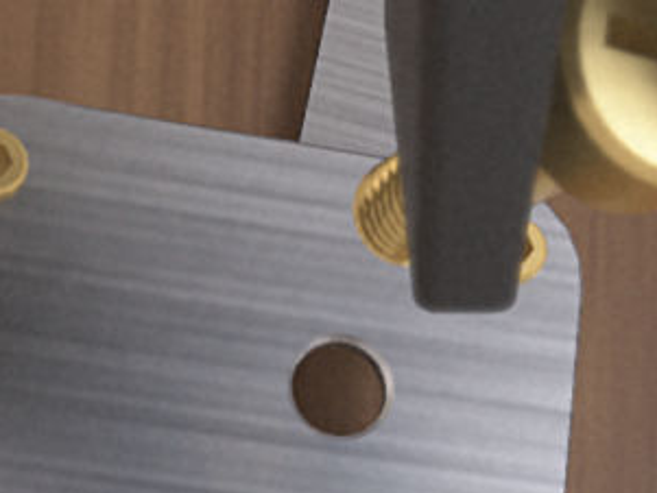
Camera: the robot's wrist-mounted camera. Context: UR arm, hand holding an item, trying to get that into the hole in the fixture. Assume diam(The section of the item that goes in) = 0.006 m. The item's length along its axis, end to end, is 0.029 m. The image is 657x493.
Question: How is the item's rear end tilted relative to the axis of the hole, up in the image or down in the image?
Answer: down
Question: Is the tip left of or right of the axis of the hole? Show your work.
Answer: Tip at (398, 214), hole at (340, 386)
Gap along the axis ≈ 22.4 mm
Pushed straight in, it lands at (316, 340)
Its miss has a component of 24.3 px left
Scale that way ≈ 14.73 px/mm
Offset = 24.3 / 14.73 = 1.6 mm
Answer: left
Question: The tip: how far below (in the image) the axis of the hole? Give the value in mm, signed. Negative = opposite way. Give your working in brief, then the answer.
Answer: Tip at (398, 214), hole at (340, 386)
Gap along the axis ≈ 22.4 mm
Pushed straight in, it lands at (316, 340)
Its miss has a component of 44.7 px up in the image
Scale that way ≈ 14.6 px/mm
Offset = 44.7 / 14.6 = 3.1 mm
Answer: -3.1
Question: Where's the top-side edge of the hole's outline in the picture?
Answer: (340, 339)
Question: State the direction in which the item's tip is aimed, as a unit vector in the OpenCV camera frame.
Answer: [-0.35, -0.01, 0.94]
